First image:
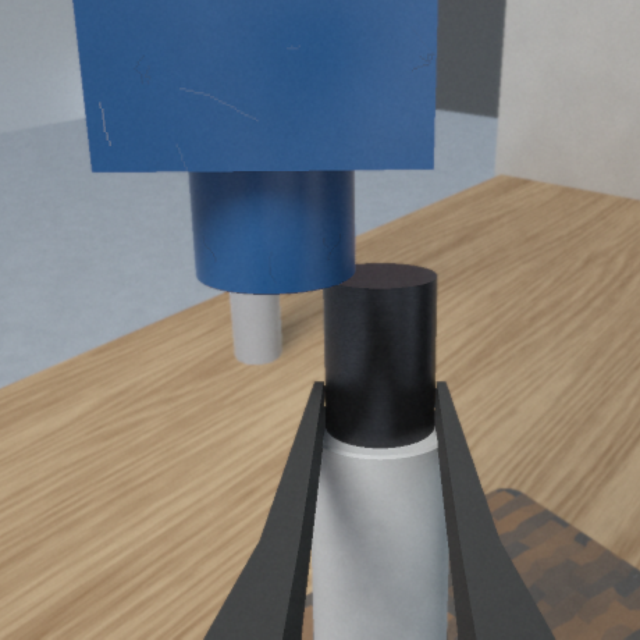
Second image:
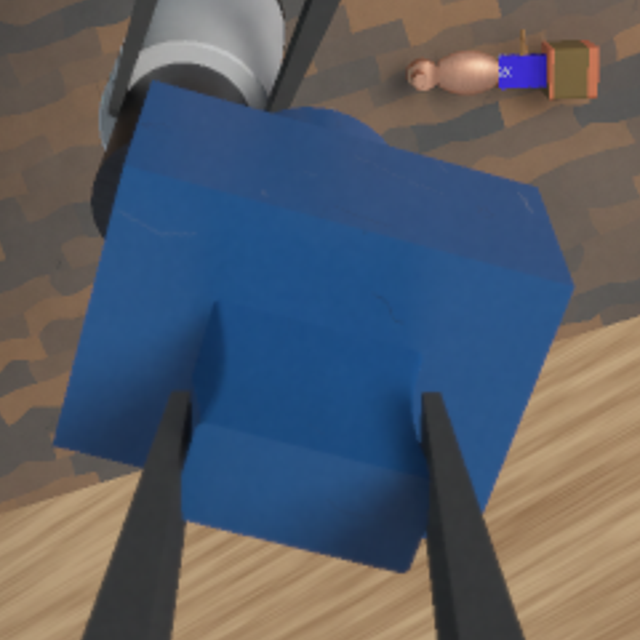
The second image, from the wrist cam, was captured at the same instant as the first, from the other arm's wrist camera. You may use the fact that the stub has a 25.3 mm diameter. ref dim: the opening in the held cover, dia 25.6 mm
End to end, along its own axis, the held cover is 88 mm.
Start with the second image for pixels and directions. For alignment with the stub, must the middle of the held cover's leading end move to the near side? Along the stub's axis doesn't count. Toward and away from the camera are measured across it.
No
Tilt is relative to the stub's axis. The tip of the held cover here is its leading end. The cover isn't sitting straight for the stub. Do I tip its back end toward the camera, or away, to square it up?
Away
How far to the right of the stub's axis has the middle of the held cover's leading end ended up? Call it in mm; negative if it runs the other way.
23.0
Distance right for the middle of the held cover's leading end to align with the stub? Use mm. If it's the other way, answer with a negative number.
-23.0
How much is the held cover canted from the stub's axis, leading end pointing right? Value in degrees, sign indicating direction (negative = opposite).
-0.4
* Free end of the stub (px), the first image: (380, 274)
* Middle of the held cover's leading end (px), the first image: (276, 272)
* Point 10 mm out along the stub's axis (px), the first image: (380, 229)
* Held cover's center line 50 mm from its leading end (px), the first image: (266, 12)
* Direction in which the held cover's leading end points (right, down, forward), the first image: [0.00, 0.95, 0.31]
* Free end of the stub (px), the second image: (166, 205)
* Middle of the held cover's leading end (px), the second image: (308, 200)
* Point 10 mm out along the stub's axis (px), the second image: (160, 231)
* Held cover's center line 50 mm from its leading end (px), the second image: (306, 340)
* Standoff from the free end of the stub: 3.0 mm
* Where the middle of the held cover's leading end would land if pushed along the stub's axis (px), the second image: (308, 193)
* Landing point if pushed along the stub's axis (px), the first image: (277, 286)
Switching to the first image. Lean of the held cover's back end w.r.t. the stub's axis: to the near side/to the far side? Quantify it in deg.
Near side, 2.8 degrees
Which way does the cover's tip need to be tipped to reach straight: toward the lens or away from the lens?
Toward the lens, by 2.8°.
